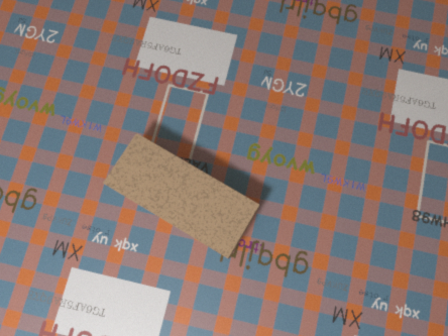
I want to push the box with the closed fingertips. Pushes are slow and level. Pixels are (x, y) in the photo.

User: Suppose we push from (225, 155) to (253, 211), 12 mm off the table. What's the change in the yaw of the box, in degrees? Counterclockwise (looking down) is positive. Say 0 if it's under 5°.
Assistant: -12
